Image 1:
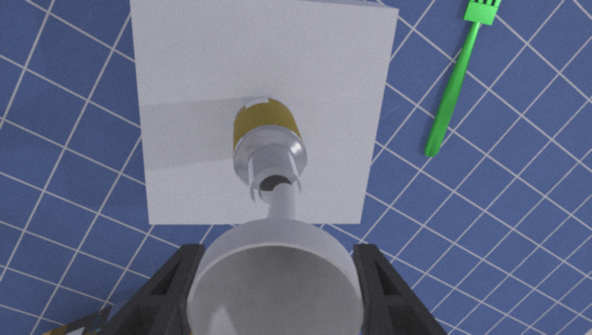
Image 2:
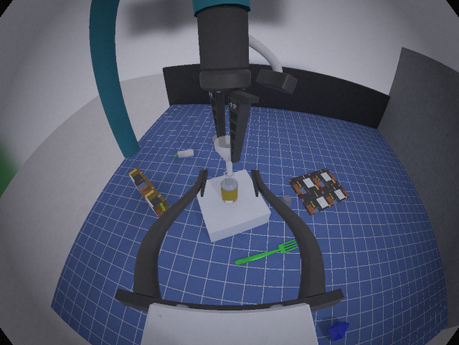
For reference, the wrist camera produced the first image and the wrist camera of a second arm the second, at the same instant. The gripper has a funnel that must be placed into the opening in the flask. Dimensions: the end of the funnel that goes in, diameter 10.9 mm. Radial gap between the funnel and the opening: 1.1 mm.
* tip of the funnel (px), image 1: [284, 193]
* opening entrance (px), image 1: [275, 190]
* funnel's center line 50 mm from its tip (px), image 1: [277, 284]
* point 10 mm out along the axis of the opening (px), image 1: [278, 204]
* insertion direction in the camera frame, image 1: [-0.14, -0.45, 0.88]
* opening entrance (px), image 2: [228, 174]
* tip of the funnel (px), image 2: [229, 173]
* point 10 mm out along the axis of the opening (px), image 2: [228, 169]
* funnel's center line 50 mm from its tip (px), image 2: [228, 147]
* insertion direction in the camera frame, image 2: [0.02, 0.69, 0.72]
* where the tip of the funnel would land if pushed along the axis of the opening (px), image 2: [229, 175]
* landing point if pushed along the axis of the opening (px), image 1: [283, 189]
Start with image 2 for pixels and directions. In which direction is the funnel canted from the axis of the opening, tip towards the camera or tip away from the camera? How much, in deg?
towards, 8°
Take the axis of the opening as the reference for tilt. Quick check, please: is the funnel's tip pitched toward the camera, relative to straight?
Yes
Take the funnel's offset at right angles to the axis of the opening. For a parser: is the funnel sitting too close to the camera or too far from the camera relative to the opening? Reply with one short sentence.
It is too close to the camera.
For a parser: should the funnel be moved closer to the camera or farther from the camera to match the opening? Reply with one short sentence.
It should be moved farther from the camera.
